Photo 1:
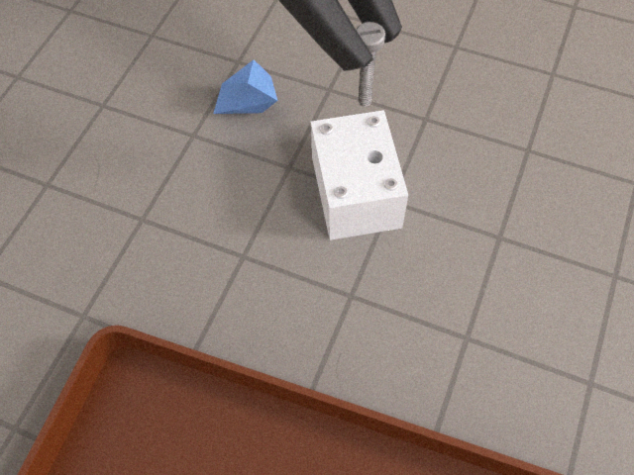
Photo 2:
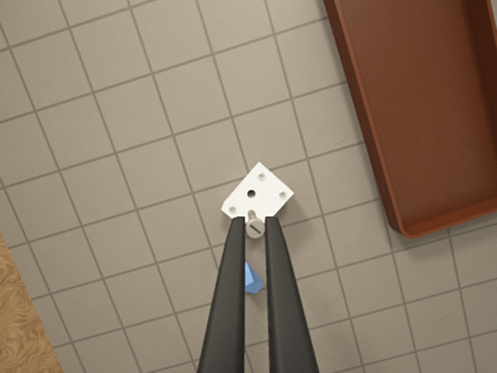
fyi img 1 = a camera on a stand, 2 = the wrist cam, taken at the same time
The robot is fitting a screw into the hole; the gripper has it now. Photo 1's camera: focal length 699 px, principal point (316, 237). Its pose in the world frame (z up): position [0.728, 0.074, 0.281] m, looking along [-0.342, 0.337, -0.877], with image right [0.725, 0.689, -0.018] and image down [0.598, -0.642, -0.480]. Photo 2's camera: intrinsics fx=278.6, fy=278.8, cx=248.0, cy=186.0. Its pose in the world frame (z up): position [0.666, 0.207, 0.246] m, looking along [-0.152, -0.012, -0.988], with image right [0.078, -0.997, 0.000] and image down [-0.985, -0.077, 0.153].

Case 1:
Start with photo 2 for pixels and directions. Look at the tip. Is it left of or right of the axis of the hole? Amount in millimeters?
0 mm
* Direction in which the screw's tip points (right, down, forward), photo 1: [0.01, 0.43, 0.90]
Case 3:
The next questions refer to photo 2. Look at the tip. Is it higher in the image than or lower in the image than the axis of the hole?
Lower
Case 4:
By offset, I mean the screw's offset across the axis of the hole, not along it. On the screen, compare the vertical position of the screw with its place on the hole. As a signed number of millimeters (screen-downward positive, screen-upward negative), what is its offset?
+7 mm
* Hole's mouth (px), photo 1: (374, 157)
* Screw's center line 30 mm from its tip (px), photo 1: (369, 45)
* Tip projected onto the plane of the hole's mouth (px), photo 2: (251, 203)
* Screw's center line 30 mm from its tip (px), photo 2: (254, 226)
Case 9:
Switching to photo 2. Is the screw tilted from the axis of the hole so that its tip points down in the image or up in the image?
Down
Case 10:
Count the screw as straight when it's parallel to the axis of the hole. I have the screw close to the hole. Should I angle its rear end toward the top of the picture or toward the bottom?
Bottom
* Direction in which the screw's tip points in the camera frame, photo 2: [-0.04, -0.11, 0.99]
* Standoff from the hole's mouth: 28 mm
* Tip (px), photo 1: (364, 101)
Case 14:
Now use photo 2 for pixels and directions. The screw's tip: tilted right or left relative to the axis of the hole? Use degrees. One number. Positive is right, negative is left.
-2
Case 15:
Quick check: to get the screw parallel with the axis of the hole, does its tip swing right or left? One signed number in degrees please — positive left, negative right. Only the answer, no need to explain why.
-2
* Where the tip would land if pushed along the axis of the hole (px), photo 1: (361, 148)
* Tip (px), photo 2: (251, 213)
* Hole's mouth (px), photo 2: (251, 194)
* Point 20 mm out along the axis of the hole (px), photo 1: (377, 125)
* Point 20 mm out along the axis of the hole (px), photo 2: (251, 199)
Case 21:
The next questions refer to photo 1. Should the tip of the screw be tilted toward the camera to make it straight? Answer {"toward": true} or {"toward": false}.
{"toward": true}
